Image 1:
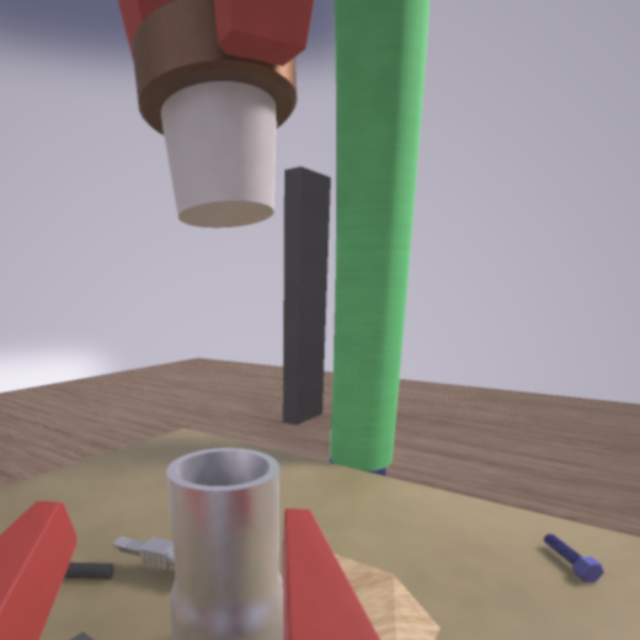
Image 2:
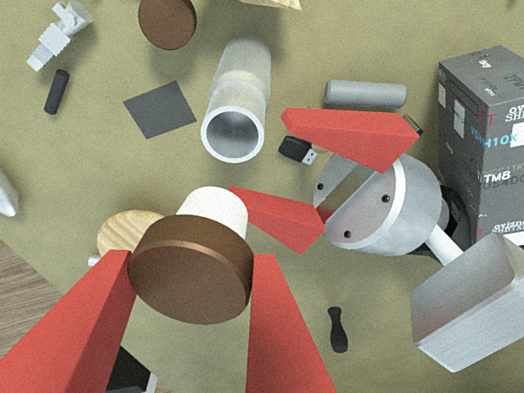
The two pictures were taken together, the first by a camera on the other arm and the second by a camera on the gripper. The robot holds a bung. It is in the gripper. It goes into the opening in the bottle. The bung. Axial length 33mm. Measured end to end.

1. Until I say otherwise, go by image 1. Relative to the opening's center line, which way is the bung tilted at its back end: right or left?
Left
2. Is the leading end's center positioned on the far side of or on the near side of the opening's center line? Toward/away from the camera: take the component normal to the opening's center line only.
Far side
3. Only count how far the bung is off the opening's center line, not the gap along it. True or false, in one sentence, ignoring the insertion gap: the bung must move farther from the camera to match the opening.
False, it must not move farther from the camera.
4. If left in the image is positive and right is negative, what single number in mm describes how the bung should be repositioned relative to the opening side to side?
+3.1 mm
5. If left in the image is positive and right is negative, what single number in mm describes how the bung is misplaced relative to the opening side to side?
-3.1 mm
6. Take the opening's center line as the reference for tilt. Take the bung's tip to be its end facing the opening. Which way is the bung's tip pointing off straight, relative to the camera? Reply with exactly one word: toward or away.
toward
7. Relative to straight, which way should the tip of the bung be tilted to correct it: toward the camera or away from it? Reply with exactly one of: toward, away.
away
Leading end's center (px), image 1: [226, 215]
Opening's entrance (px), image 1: [223, 466]
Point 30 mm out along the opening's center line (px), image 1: [218, 357]
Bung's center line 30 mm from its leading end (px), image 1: [215, 66]
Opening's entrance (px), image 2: [232, 135]
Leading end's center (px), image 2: [216, 213]
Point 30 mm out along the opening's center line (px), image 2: [226, 169]
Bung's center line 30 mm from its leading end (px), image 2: [190, 280]
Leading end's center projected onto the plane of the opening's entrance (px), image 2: [232, 129]
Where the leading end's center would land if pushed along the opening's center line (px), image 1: [234, 464]
